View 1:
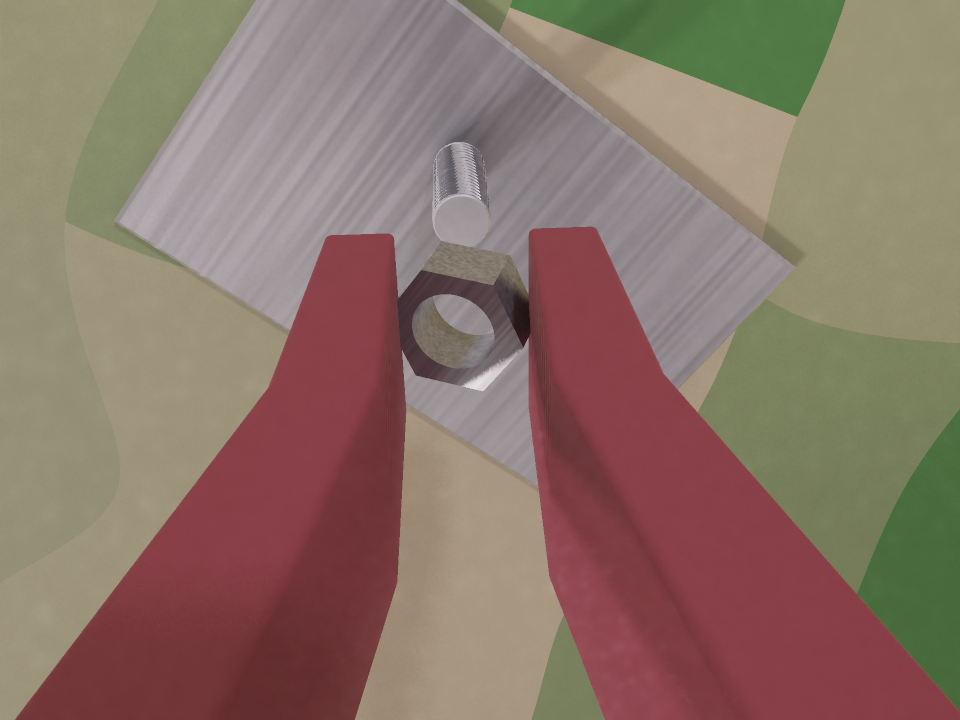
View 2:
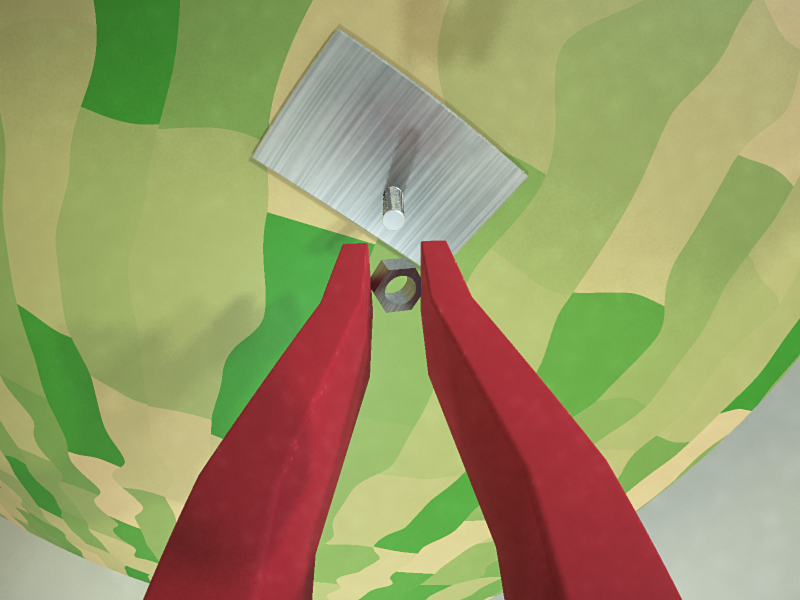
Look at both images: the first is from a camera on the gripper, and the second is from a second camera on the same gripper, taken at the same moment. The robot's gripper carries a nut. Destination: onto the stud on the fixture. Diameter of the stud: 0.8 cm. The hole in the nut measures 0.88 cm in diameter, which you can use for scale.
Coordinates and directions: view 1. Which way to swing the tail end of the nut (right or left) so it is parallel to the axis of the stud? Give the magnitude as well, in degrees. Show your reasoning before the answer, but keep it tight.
Leading end at (471, 299)
10 mm back along its center line: (443, 348)
If it were straight, that would be at (474, 343)
The difference has a component of 31.5 px left
At about 10.15 px/mm, that's 31.5 / 10.15 = 3.1 mm
Its tail end leans asin(3.1 / 10) = 18° that way, so its leading end points right
So: Right, 18°
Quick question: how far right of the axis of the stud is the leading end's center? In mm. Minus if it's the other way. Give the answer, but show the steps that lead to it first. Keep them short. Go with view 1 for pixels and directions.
Leading end at (471, 299), stud at (461, 222)
Gap along the axis ≈ 31.3 mm
Pushed straight on, it lands at (466, 197)
Its miss has a component of 5.9 px right
Scale that way ≈ 7.53 px/mm
Offset = 5.9 / 7.53 = 0.8 mm
So: 0.8
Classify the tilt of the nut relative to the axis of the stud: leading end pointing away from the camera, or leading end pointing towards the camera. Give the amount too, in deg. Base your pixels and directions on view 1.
Towards, 4°
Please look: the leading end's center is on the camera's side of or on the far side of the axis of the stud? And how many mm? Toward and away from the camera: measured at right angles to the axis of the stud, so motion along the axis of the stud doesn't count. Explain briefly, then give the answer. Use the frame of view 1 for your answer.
View 1: leading end at (471, 299), stud at (461, 222)
View 2: leading end at (392, 279), stud at (393, 220)
Let g be the gap along the axis, d the offset away from view 1's camera, and s the offset to the right in view 1
s ≈ 0.8 mm
In view 1 it looks 8.2 mm out along the axis: 0.36 g + 0.93 d - 0.01 s = 8.2
In view 2 it looks 16.3 mm out along the axis: 0.42 g - 0.91 d + 0.02 s = 16.3
Solving: g = 31.5 mm, d = -3.4 mm
So: Camera's side, 3.4 mm
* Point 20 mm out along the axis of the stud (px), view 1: (464, 284)
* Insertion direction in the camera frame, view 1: [-0.03, -0.48, 0.88]
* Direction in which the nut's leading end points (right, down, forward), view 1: [0.28, -0.53, 0.80]
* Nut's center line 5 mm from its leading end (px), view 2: (398, 287)
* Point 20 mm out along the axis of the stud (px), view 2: (394, 248)
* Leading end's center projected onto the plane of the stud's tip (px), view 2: (391, 229)
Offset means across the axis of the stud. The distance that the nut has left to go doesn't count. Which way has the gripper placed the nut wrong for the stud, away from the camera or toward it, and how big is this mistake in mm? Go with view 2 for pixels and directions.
Away from the camera, 3.4 mm.
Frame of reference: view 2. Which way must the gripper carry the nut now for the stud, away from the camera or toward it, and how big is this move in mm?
Toward the camera, 3.4 mm.
